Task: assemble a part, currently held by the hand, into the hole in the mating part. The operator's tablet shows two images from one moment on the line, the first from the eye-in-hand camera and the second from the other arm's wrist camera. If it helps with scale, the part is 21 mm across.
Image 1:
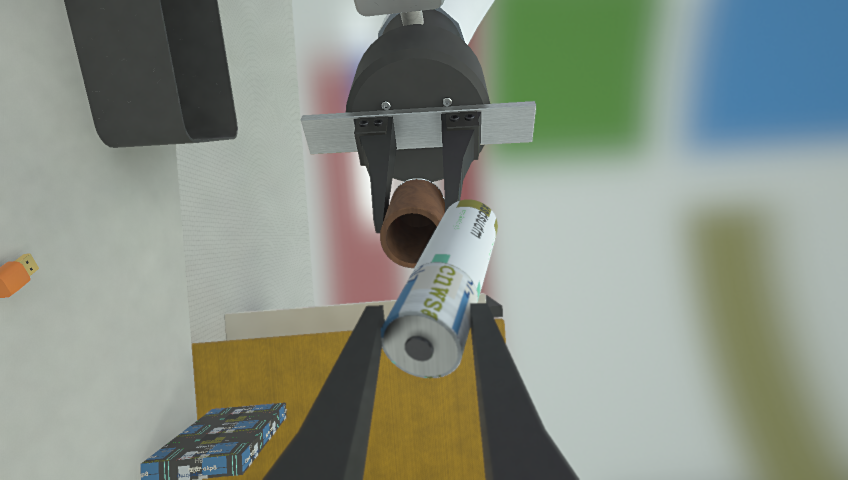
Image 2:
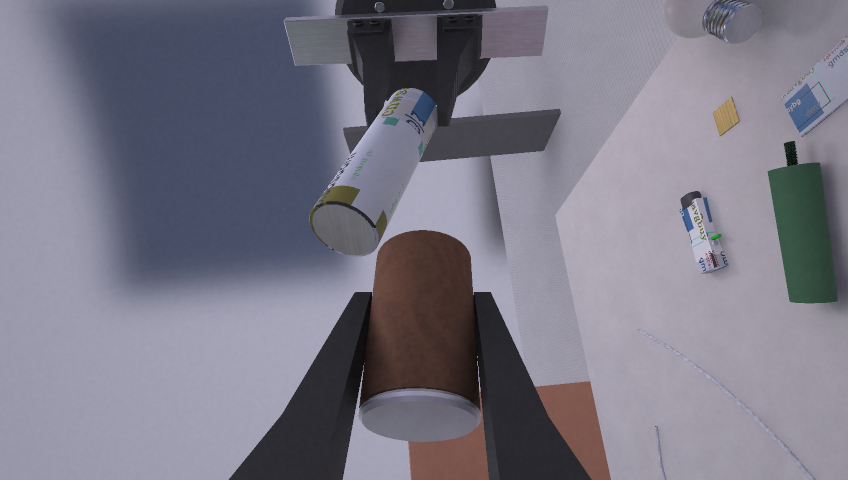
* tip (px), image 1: [470, 224]
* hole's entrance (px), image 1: [413, 238]
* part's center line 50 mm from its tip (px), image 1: [439, 300]
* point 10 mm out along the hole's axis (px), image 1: [411, 248]
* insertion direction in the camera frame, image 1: [0.03, -0.38, 0.92]
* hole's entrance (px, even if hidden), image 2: [423, 260]
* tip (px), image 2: [343, 231]
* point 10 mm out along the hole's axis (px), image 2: [424, 234]
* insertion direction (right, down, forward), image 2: [-0.02, 0.75, -0.66]
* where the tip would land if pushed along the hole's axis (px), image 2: [340, 245]
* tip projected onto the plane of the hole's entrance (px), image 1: [469, 219]
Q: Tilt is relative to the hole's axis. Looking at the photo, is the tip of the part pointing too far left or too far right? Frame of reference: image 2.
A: It's pointing too far left.
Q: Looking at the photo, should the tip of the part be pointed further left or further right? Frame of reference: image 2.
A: It should be pointed further right.
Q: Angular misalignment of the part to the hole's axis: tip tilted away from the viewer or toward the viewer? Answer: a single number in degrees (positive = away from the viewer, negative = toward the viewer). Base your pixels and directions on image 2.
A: -2.3
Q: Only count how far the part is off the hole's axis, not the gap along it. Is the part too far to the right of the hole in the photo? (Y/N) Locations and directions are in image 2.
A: N
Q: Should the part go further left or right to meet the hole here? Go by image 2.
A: right
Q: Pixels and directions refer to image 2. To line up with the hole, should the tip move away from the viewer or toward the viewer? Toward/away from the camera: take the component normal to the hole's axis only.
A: away
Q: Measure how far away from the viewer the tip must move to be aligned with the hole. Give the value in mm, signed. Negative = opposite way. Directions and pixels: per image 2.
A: +3.0
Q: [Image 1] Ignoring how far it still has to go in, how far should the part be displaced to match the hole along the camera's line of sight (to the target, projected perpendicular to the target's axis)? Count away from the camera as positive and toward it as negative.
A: +7.8 mm
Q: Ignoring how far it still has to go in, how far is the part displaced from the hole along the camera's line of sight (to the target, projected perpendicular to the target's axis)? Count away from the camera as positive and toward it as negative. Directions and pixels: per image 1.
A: -7.8 mm
